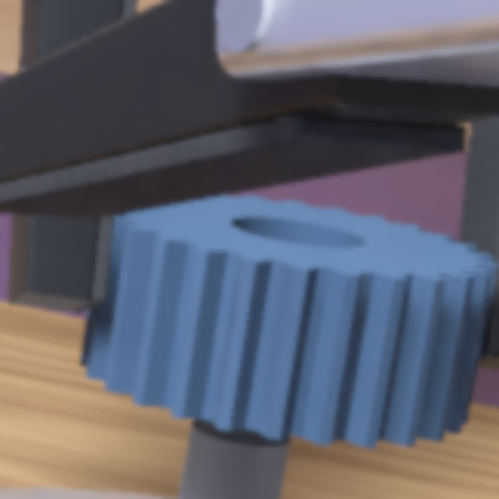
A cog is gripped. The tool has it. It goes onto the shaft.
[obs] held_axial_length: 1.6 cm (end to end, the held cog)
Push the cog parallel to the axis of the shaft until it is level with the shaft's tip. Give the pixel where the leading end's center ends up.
(263, 435)
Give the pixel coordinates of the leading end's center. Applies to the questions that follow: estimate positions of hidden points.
(272, 388)
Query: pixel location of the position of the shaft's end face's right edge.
(290, 439)
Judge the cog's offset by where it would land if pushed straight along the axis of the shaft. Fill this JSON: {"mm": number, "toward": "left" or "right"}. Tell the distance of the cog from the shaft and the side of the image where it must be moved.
{"mm": 2.3, "toward": "left"}
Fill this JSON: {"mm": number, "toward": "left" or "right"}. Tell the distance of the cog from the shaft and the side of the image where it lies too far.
{"mm": 2.3, "toward": "right"}
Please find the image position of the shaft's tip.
(241, 430)
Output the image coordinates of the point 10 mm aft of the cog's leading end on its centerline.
(287, 291)
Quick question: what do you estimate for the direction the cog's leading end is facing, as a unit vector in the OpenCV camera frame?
[-0.13, 0.96, 0.26]
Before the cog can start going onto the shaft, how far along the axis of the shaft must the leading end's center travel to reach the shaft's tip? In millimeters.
5.0 mm
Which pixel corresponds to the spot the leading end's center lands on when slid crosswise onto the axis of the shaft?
(249, 384)
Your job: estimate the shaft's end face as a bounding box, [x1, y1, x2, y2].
[191, 415, 290, 446]
